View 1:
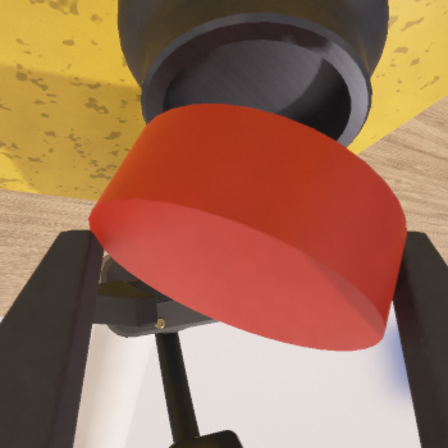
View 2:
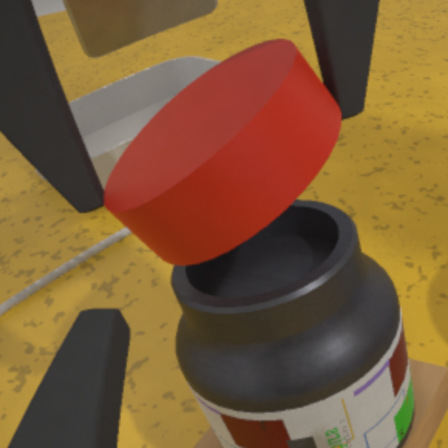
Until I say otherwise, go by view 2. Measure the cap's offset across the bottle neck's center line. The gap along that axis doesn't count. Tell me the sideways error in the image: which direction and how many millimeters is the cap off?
Right, 1 mm
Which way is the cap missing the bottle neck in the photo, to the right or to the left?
It's missing it to the right.
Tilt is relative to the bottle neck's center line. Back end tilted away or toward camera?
toward
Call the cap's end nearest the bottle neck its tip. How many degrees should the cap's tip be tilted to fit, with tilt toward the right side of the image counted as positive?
-22°
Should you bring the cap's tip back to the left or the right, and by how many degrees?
The left, 22°
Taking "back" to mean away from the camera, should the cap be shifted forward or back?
back
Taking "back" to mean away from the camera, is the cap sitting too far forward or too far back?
too far forward
